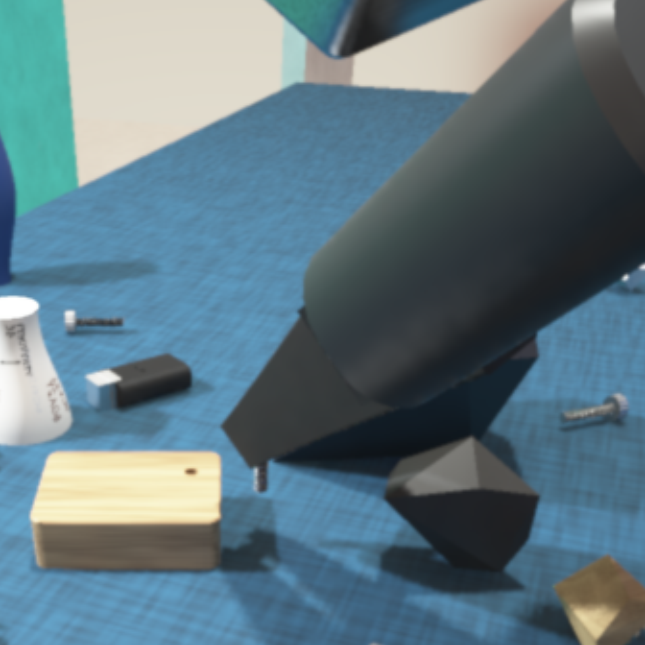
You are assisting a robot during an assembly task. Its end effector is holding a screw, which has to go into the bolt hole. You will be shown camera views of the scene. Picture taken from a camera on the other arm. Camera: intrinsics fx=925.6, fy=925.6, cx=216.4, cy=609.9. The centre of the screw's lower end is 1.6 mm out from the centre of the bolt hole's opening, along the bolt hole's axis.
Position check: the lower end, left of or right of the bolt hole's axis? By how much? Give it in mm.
right, 20.5 mm
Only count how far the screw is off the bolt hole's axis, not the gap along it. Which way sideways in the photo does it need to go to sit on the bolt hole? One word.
left
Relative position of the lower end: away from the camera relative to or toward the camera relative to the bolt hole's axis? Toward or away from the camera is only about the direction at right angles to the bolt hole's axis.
toward
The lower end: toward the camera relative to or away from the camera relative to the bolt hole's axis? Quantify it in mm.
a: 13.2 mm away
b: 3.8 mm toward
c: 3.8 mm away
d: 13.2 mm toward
d
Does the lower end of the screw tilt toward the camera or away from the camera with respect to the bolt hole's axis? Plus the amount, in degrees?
Can't tell exactly from this view: probably between 34° toward and 4° away. A closer look or another angle would help.
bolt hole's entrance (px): (191, 471)
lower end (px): (260, 489)
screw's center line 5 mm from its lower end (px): (261, 474)
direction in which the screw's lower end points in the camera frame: [0.00, 0.80, 0.60]
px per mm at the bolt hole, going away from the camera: 1.6
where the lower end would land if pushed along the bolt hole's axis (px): (260, 494)
